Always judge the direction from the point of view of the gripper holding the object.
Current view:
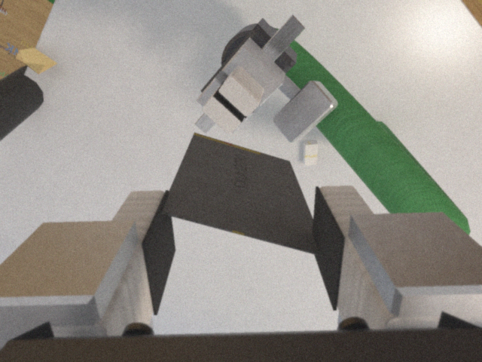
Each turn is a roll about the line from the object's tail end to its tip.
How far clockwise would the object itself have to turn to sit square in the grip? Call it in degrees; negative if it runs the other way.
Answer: -19
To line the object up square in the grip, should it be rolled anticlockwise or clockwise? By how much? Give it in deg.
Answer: anticlockwise, 19°
